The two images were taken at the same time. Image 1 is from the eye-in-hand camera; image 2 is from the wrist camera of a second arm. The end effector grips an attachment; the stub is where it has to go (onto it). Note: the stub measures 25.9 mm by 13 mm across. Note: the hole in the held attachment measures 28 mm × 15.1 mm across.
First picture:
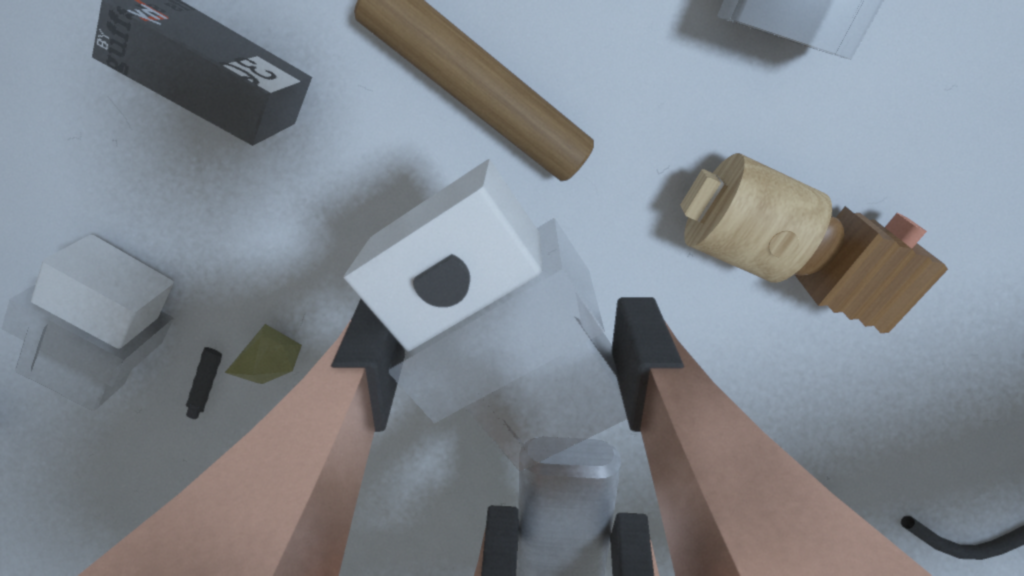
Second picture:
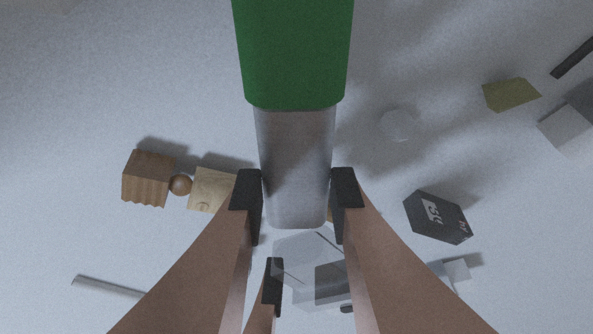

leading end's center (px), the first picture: (574, 417)
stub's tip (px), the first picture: (570, 450)
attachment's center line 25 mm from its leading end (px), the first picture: (514, 339)
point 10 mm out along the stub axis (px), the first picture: (572, 421)
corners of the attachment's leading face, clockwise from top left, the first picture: (518, 420), (626, 364), (641, 413), (518, 473)
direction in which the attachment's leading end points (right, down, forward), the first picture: [0.55, 0.76, 0.35]
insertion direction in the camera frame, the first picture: [-0.01, 0.87, 0.50]
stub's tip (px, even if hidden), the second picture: (296, 219)
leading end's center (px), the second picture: (297, 250)
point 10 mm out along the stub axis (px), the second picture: (297, 232)
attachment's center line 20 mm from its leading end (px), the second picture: (320, 266)
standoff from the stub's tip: 16.5 mm
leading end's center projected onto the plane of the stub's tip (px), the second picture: (297, 229)
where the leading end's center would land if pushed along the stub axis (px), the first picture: (570, 467)
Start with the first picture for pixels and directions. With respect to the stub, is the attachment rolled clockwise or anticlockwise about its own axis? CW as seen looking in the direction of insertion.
anticlockwise
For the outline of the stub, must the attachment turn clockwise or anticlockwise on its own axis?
clockwise
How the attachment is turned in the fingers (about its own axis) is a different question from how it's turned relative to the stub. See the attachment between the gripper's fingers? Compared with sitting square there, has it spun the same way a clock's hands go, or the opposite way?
It has spun the same way as a clock's hands, by 2°.
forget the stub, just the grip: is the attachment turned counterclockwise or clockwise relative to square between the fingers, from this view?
clockwise
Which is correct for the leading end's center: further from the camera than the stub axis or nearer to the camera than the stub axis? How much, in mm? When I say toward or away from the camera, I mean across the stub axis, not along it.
5.3 mm nearer
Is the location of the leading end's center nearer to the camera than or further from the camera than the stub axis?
nearer
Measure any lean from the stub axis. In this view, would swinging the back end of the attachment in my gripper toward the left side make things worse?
Yes
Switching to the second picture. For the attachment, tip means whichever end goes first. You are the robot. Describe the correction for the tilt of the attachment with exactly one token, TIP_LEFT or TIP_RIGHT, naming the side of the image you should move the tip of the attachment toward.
TIP_RIGHT
